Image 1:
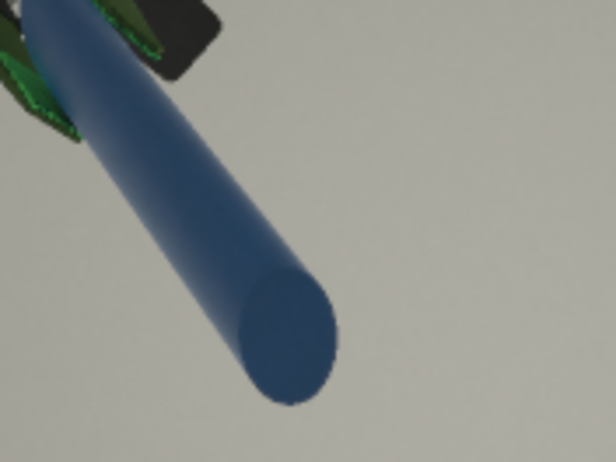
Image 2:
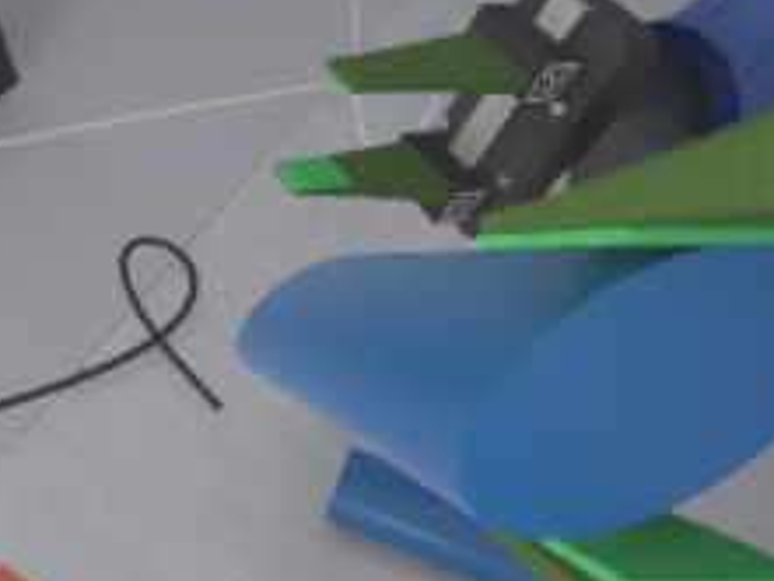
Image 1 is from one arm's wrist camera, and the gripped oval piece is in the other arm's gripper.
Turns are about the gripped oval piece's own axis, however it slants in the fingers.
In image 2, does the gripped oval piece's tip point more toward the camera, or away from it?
Away

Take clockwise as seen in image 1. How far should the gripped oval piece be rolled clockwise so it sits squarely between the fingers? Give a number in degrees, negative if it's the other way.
-31.2

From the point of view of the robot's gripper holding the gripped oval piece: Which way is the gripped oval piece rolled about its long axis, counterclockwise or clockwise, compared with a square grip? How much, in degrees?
31.2° counterclockwise

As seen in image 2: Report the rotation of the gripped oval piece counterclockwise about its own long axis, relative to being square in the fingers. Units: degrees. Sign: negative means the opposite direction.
31.2

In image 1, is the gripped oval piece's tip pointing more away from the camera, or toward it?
Toward

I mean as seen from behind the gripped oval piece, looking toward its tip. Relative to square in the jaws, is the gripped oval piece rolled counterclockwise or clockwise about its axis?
Counterclockwise
